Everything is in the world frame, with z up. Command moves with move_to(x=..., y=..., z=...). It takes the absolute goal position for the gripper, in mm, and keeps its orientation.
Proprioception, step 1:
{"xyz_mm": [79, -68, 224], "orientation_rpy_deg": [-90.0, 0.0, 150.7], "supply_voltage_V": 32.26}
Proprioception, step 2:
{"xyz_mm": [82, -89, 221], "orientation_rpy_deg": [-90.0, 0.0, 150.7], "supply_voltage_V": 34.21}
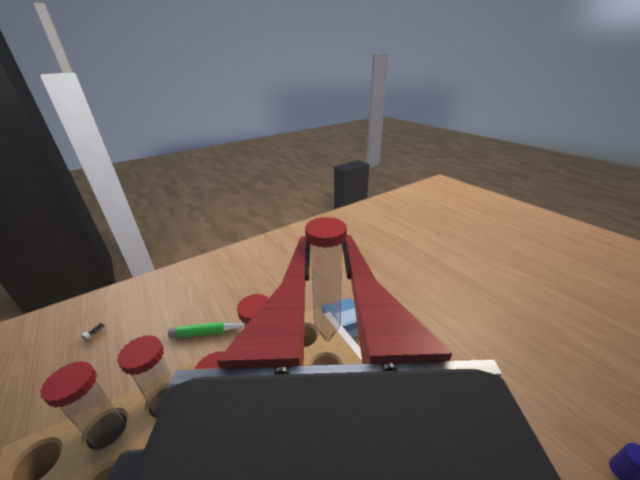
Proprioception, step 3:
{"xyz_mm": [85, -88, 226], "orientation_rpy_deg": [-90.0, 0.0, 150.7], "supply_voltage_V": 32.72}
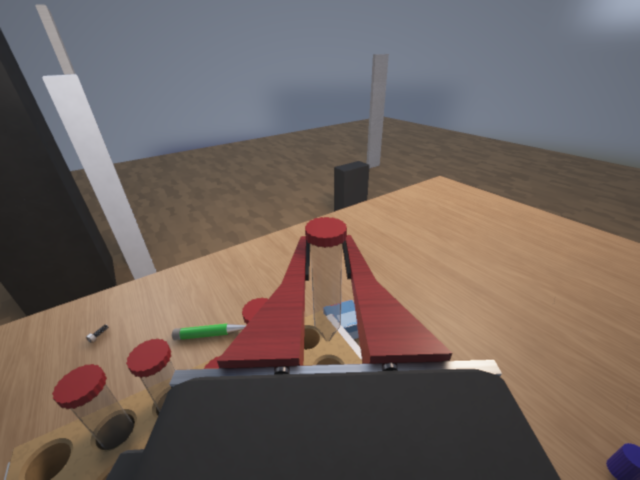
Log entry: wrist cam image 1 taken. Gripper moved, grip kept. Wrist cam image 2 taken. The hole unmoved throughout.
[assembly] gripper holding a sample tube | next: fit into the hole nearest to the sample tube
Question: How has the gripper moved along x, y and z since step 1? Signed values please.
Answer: [6, -20, 2]

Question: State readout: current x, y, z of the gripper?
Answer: [85, -88, 226]
